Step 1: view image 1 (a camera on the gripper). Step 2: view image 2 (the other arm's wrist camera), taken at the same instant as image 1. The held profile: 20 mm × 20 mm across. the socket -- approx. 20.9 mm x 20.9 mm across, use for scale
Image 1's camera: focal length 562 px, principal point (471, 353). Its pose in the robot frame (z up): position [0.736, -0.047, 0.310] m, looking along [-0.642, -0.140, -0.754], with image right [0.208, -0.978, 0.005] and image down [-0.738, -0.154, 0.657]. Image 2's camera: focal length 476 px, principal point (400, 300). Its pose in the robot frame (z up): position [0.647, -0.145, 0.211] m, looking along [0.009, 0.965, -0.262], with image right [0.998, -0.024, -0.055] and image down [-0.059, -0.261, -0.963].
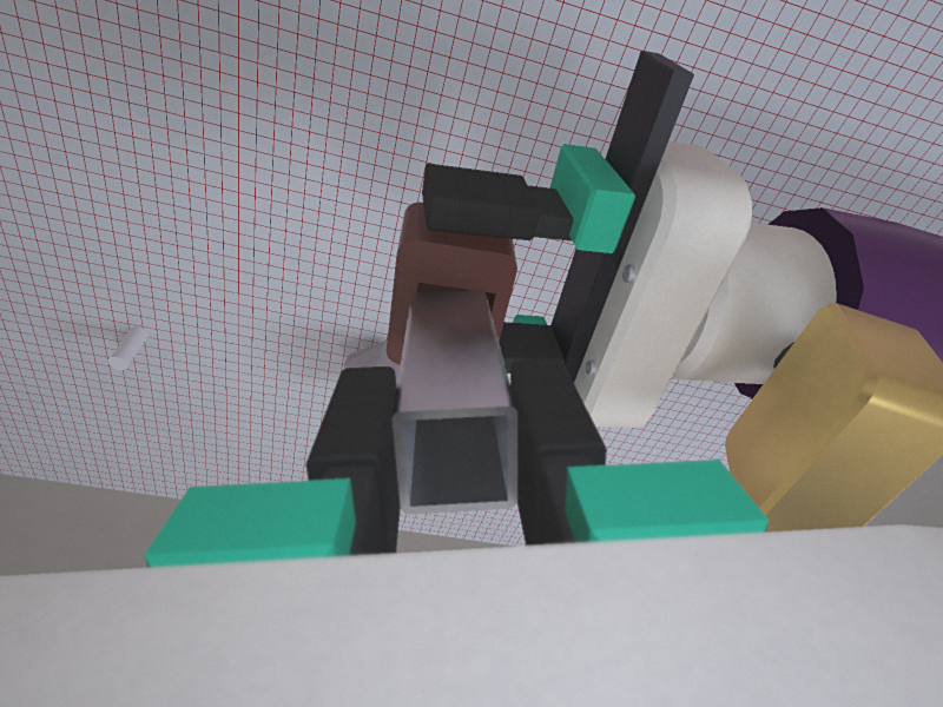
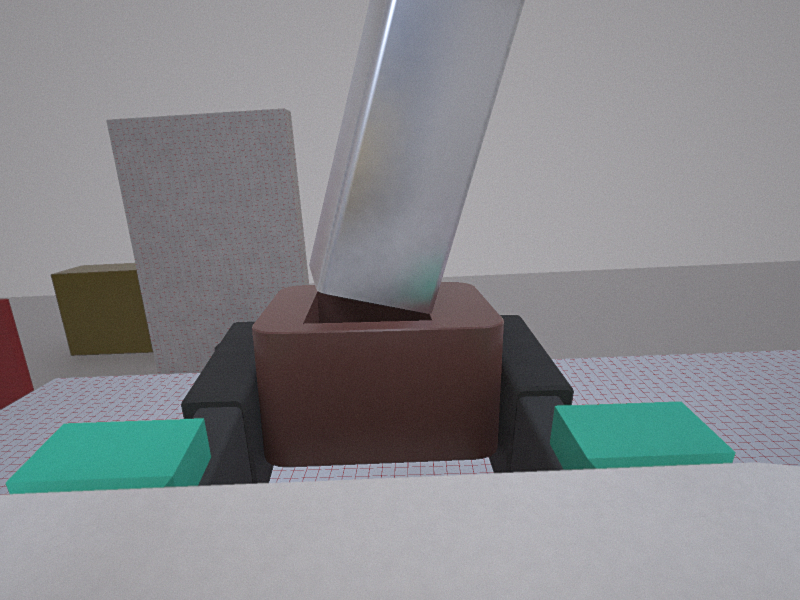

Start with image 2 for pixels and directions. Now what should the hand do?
Swing the held profile's back end 15.8 degrees to the left, pivoting on its tip. Twist it 11.3 degrees clockwise, as seen from its back end. Then guide it straight in.

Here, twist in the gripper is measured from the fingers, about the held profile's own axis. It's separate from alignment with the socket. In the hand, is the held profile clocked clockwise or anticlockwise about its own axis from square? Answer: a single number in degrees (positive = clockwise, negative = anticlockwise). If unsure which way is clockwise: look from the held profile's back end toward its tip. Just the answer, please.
-0.3

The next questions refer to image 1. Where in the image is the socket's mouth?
(451, 319)

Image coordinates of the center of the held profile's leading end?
(450, 327)

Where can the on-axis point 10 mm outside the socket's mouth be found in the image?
(450, 341)

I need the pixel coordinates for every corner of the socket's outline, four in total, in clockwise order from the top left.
(418, 282), (496, 293), (481, 354), (409, 344)

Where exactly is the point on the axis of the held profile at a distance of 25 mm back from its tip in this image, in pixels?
(452, 364)

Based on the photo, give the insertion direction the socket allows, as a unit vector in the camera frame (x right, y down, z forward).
[-0.02, -0.62, 0.78]

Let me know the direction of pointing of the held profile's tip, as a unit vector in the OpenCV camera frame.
[-0.05, -0.39, 0.92]

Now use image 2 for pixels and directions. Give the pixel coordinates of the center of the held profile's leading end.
(366, 287)

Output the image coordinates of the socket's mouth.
(368, 304)

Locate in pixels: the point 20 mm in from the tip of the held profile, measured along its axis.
(395, 177)

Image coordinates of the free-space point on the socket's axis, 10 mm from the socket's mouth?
(367, 250)

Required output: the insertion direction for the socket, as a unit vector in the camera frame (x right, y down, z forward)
[0.01, 0.96, 0.26]

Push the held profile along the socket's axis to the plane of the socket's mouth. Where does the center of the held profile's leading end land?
(367, 304)

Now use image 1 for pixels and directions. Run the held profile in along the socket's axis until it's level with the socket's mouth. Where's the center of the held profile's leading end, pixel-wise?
(450, 320)
